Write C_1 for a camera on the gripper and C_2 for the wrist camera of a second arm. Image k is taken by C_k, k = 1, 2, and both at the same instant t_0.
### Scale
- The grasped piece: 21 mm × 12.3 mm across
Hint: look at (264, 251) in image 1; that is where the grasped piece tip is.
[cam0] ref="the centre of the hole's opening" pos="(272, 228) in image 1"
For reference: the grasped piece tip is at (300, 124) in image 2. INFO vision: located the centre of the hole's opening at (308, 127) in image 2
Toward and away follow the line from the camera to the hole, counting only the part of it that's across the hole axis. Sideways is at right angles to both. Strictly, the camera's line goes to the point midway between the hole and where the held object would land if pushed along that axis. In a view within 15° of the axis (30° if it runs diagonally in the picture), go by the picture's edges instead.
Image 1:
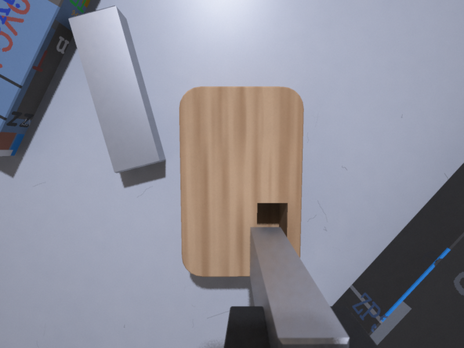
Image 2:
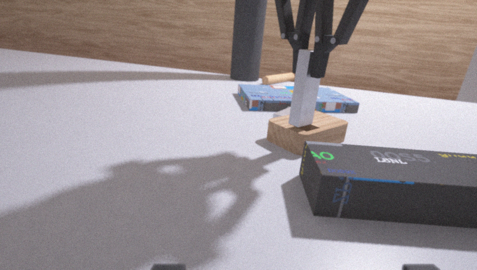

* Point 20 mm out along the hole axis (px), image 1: (280, 244)
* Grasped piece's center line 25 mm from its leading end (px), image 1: (274, 279)
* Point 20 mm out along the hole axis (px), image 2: (311, 108)
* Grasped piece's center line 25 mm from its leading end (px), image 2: (304, 98)
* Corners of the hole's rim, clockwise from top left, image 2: (295, 127), (309, 123), (320, 127), (306, 131)
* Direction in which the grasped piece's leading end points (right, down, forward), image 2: [-0.07, 0.93, 0.37]
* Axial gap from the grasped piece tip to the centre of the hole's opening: 4.0 mm
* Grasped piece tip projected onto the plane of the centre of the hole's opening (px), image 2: (299, 127)
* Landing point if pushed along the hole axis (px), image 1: (263, 248)
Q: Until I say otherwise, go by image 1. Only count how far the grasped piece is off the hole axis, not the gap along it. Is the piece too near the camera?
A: No
